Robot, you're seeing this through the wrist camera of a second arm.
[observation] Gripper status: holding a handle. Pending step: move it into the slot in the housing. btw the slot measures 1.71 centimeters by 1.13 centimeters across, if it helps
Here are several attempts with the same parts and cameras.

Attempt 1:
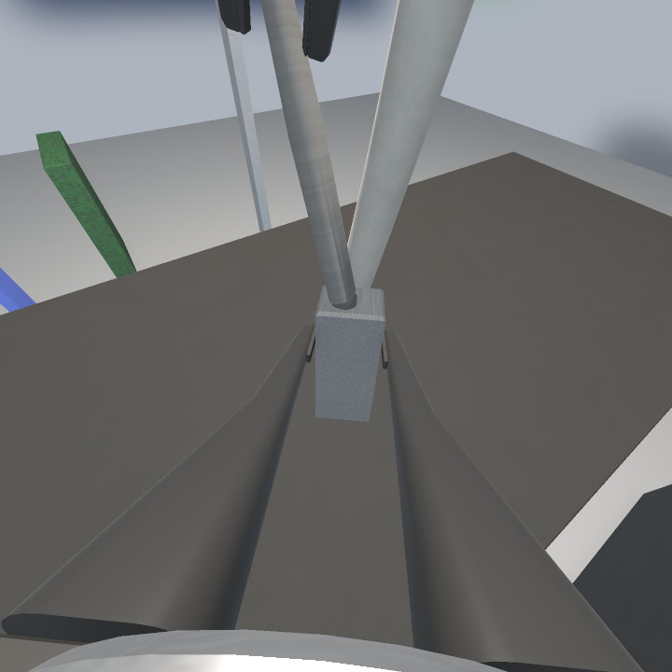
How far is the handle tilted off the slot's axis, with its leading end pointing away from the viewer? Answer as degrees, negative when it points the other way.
-2

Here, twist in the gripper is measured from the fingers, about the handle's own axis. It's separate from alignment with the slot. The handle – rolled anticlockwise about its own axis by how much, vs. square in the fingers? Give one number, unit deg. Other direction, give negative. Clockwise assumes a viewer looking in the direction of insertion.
-7

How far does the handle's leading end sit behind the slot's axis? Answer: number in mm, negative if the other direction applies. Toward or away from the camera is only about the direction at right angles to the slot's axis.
-4.7
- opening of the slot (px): (344, 299)

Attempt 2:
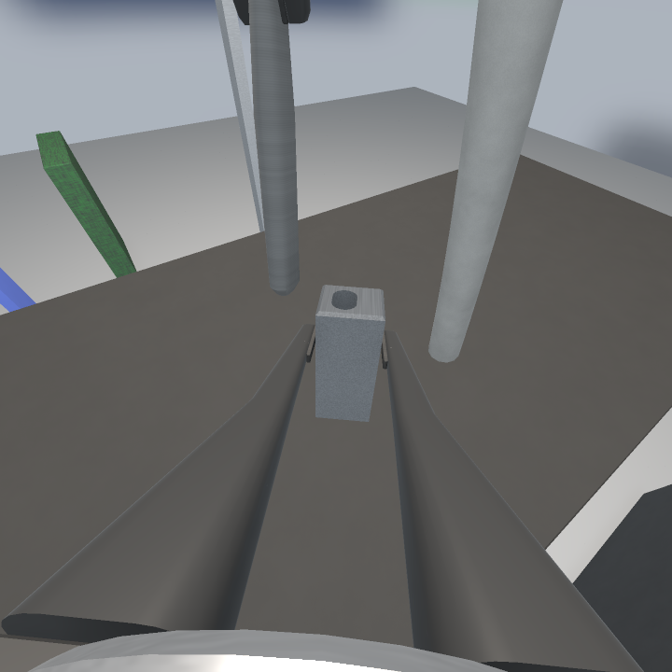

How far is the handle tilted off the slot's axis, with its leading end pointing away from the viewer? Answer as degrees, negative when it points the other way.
0
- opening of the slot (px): (344, 299)

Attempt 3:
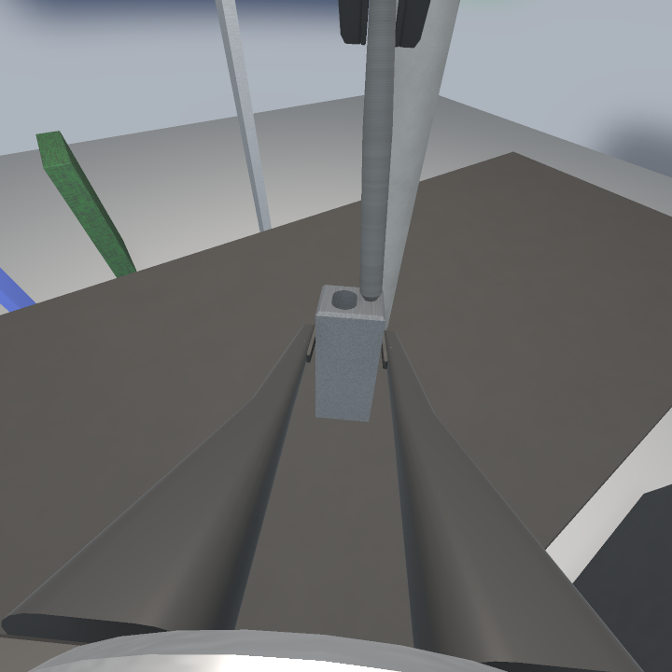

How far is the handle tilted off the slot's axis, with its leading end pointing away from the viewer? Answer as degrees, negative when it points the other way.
0

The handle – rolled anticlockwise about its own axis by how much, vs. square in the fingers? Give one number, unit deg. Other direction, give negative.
0

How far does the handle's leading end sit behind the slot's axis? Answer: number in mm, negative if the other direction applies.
2.8
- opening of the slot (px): (344, 299)
